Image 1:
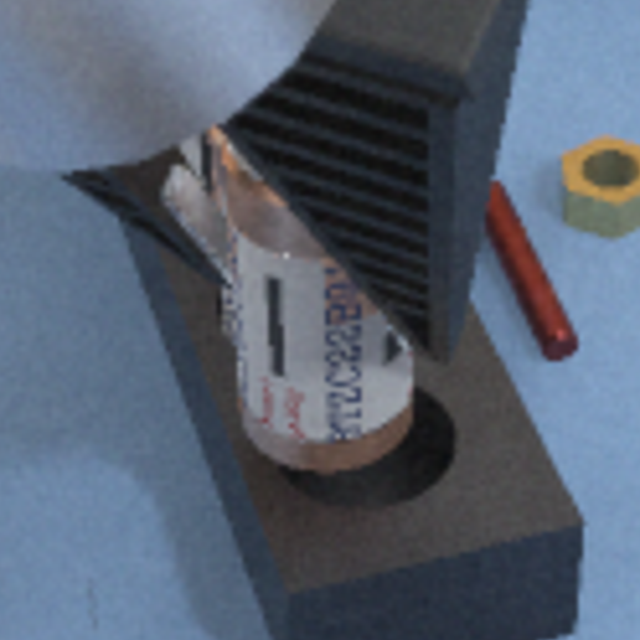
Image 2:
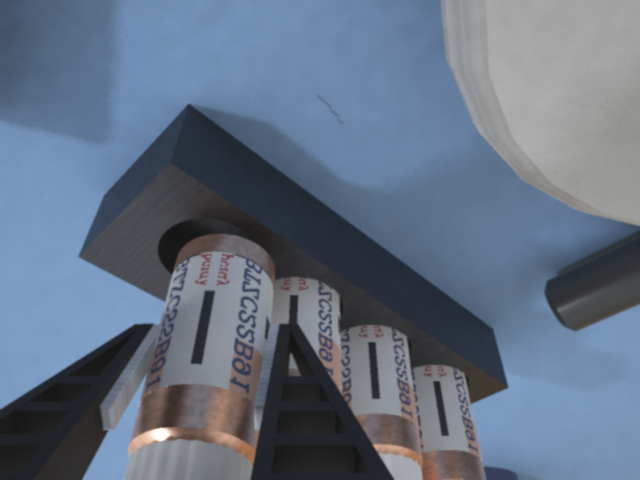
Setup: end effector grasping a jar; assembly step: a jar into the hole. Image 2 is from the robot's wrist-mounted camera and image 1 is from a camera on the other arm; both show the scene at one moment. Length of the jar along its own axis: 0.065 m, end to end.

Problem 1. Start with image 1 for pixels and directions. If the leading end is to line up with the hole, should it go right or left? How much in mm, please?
5.1 mm right

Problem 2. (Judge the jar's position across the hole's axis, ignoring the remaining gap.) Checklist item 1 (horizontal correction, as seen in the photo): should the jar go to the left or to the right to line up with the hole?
Right

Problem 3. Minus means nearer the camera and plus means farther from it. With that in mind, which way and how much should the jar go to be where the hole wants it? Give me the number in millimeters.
-1.3 mm

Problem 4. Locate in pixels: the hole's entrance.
(363, 440)

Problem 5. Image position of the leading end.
(327, 417)

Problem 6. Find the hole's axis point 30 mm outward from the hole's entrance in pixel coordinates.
(360, 289)

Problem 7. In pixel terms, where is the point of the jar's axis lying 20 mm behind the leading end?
(324, 318)

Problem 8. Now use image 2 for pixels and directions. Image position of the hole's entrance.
(209, 256)

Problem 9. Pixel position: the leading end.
(226, 263)

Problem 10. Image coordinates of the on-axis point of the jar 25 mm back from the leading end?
(213, 344)

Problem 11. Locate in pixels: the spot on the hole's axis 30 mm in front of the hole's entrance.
(191, 353)

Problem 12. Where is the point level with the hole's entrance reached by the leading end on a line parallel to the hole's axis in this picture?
(228, 252)

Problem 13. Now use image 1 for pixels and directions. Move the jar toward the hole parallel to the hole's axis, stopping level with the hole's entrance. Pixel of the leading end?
(328, 435)
